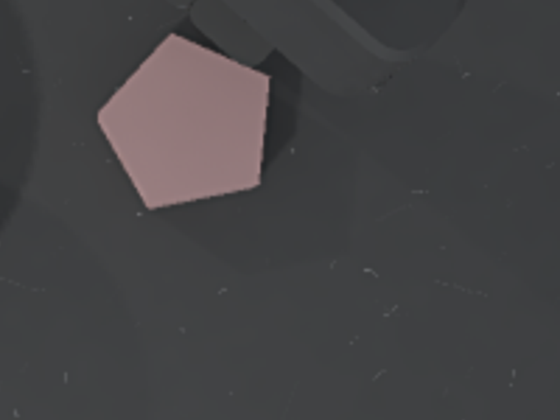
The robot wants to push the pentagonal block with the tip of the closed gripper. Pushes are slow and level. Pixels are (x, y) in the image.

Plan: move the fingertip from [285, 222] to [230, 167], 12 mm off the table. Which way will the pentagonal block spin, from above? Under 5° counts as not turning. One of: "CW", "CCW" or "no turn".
no turn
